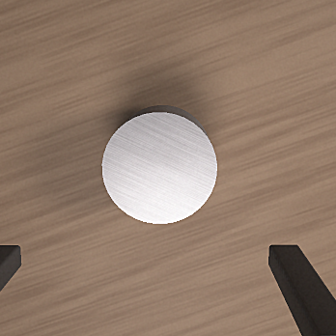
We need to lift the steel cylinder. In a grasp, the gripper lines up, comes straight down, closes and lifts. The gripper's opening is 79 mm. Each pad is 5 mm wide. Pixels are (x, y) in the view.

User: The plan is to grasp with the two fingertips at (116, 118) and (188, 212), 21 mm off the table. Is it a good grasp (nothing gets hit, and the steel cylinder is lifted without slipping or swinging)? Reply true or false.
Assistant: true
